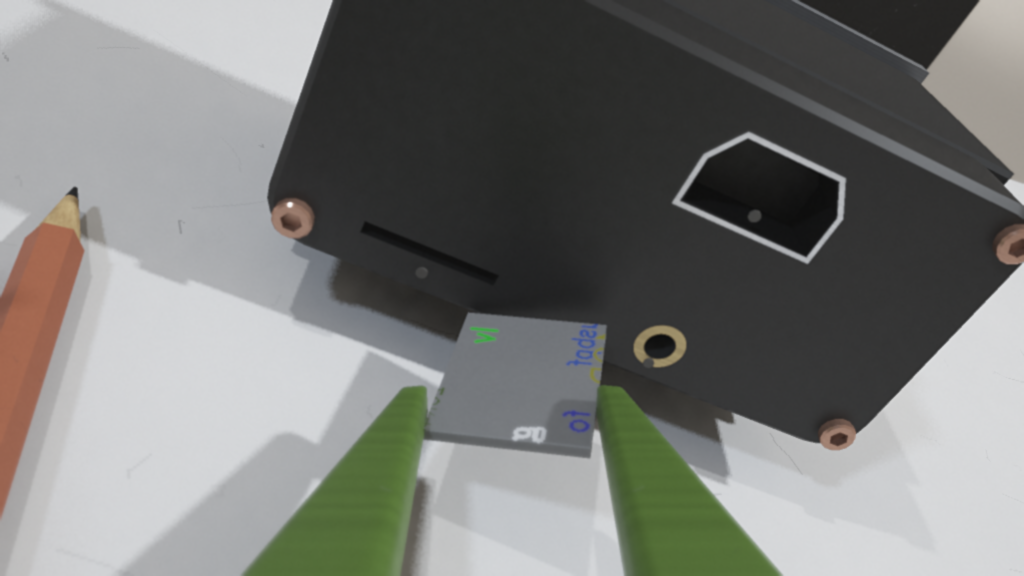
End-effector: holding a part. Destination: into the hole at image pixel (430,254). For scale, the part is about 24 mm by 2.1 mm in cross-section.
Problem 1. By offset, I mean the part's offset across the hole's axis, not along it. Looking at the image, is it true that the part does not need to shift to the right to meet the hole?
Yes
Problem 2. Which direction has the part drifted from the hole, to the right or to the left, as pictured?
It has drifted to the right.
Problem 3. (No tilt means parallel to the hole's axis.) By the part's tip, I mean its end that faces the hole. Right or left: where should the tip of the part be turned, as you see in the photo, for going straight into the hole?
left
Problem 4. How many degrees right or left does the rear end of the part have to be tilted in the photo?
8° right.
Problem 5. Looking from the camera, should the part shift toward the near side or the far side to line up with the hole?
Near side
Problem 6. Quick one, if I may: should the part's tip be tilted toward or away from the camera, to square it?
Toward
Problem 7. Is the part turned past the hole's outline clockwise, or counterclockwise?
counterclockwise
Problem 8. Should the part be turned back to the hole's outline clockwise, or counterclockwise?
clockwise
